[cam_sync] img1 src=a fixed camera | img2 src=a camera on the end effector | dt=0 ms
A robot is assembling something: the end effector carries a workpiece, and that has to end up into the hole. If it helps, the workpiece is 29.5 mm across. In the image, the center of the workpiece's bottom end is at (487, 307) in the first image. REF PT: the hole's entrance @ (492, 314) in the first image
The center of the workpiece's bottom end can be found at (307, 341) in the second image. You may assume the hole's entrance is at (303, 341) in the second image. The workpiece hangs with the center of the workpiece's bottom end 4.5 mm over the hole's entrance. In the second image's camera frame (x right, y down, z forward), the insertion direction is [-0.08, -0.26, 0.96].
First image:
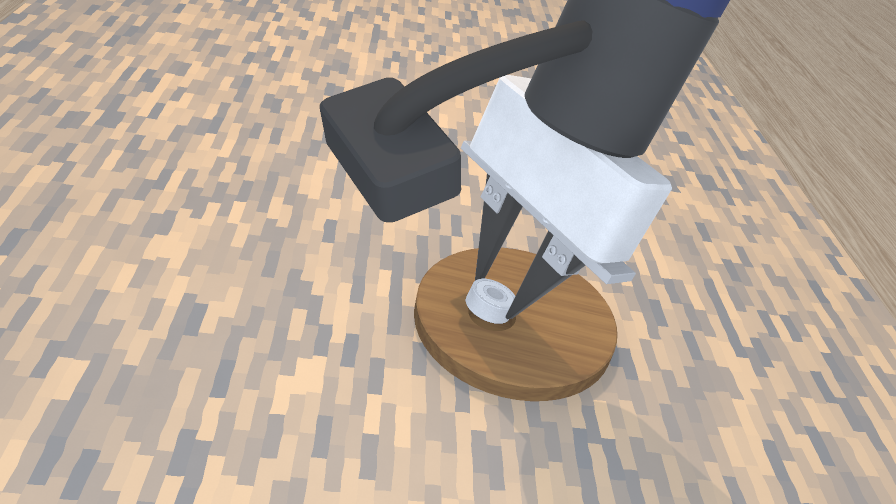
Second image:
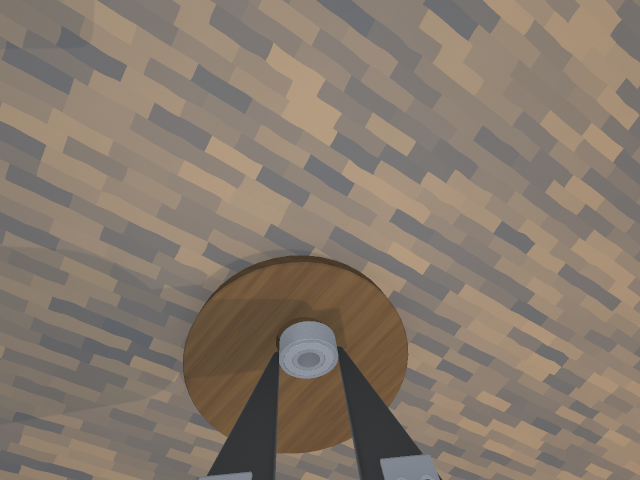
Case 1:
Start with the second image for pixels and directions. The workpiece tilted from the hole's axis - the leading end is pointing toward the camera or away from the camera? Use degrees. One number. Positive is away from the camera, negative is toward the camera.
-13

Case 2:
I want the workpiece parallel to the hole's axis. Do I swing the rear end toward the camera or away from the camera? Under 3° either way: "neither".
Toward
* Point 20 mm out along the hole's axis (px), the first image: (498, 289)
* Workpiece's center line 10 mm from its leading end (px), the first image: (494, 295)
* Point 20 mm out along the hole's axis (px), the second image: (305, 367)
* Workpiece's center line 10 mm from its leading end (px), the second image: (308, 357)
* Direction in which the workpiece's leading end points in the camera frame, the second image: [-0.06, -0.48, 0.88]
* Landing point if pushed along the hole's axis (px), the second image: (306, 336)
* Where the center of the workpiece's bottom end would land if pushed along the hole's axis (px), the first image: (486, 313)

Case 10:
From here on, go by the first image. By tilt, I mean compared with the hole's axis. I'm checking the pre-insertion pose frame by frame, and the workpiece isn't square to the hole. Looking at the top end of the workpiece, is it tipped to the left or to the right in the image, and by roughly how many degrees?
To the right, about 11°

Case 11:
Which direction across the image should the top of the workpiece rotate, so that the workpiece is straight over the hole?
Left

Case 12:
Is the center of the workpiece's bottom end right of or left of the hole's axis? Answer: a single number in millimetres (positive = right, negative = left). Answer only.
-3.5

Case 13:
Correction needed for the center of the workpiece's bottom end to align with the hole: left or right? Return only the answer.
Right
